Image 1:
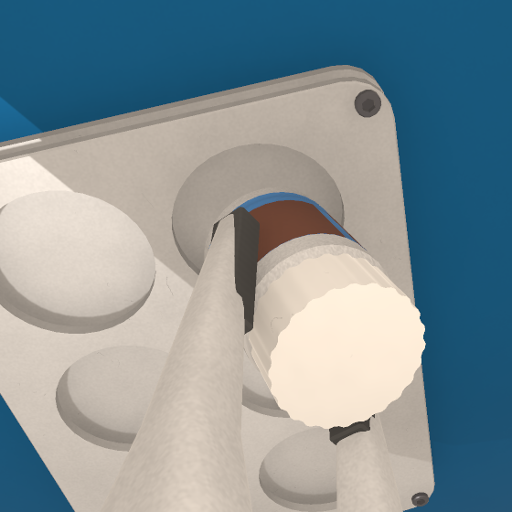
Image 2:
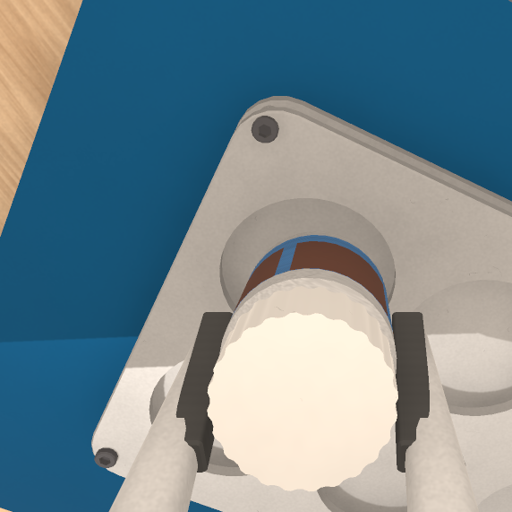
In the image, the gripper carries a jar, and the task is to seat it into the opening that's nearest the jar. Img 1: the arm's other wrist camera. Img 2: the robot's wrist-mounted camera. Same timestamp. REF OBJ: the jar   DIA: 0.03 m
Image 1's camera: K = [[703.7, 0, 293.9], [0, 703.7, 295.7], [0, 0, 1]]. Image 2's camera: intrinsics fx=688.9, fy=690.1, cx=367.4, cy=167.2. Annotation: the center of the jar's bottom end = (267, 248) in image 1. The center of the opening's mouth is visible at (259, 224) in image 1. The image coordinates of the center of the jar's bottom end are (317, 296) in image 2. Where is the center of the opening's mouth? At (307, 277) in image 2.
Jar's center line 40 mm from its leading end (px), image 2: (306, 379)
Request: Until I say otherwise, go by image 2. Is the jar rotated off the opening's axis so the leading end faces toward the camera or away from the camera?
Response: Away
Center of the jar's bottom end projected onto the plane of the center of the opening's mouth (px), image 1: (265, 231)
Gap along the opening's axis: 7 mm
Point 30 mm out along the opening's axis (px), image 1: (270, 301)
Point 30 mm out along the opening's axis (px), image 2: (296, 363)
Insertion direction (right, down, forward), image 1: [-0.11, -0.59, 0.80]
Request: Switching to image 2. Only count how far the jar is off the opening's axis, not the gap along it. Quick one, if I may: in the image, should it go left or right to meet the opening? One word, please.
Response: left
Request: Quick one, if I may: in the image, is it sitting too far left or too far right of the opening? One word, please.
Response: right
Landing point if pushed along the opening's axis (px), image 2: (319, 278)
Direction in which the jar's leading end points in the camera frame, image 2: [-0.03, -0.15, 0.99]
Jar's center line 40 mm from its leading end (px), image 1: (332, 335)
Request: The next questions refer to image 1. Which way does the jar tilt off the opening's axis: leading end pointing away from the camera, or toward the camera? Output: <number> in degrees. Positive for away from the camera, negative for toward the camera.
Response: 7
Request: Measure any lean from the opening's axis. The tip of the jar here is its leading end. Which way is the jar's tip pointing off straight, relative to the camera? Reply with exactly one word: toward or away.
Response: away
